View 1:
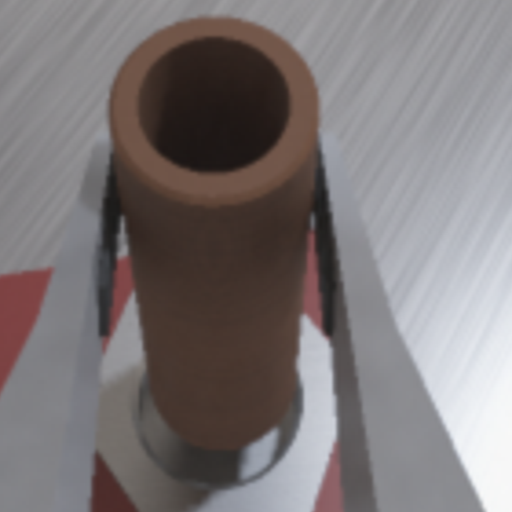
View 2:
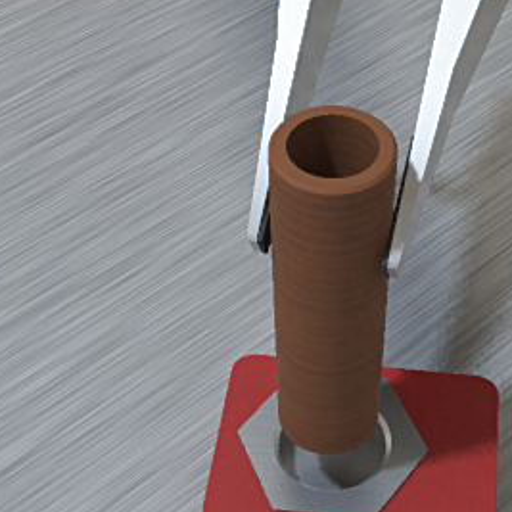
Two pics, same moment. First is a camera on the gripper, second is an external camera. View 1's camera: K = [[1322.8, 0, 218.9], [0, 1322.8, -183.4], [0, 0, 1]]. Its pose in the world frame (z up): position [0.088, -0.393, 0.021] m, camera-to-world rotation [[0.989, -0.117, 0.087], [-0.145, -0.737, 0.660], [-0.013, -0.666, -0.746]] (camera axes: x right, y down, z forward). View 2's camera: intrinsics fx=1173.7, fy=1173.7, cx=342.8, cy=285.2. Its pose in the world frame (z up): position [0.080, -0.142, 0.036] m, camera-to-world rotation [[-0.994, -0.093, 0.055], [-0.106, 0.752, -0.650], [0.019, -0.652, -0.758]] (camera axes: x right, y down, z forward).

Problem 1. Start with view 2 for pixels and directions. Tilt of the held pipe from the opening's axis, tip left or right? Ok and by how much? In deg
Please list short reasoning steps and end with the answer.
Tip at (328, 411)
50 mm back along its center line: (330, 284)
If it were straight, that would be at (330, 284)
The difference has a component of 0.0 px left
At about 4.47 px/mm, that's 0.0 / 4.47 = 0.0 mm
Its top leans asin(0.0 / 50) = 0° that way
So: 0°

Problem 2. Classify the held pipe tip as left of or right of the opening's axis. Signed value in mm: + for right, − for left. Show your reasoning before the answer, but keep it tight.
Tip at (328, 411), opening at (332, 440)
Gap along the axis ≈ 12.9 mm
Pushed straight in, it lands at (328, 439)
Its miss has a component of 4.3 px left
Scale that way ≈ 3.79 px/mm
Offset = 4.3 / 3.79 = 1.1 mm
So: -1.1
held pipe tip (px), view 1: (222, 371)
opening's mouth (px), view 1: (216, 396)
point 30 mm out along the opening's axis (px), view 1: (214, 334)
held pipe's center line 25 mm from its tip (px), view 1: (220, 315)
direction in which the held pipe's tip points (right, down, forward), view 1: [0.01, 0.67, 0.75]
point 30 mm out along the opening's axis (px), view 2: (333, 373)
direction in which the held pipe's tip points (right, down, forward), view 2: [-0.02, 0.65, 0.76]
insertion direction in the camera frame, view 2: [-0.02, 0.65, 0.76]
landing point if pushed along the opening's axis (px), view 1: (223, 396)
